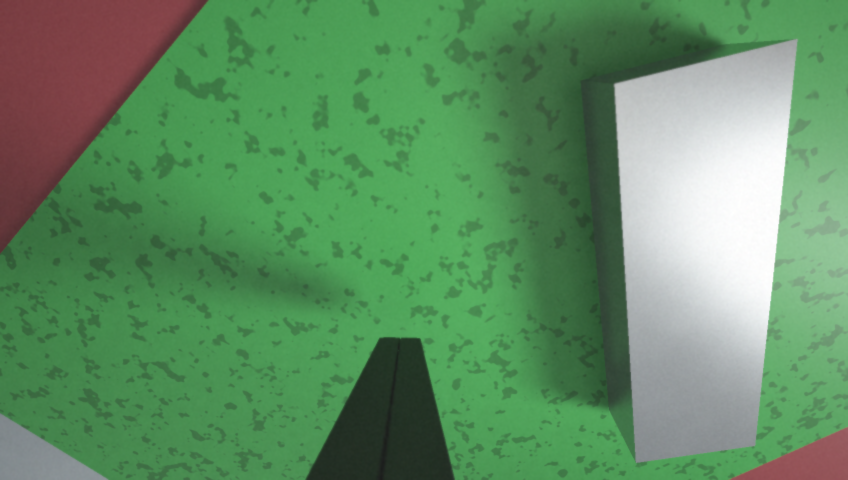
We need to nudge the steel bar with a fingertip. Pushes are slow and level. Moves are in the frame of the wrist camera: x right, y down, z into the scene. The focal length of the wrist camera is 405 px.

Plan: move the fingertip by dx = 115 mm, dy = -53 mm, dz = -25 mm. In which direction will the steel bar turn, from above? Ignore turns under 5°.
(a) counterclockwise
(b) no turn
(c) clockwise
c

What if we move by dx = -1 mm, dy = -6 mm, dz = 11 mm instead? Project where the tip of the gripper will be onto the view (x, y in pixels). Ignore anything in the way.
(398, 323)

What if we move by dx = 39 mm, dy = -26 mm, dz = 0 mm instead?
(518, 270)

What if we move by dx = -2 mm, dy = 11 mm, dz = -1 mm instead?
(395, 379)

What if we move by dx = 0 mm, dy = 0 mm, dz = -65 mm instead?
(379, 445)

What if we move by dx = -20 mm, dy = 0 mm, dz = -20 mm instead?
(327, 366)

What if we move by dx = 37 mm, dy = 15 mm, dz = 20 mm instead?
(499, 372)
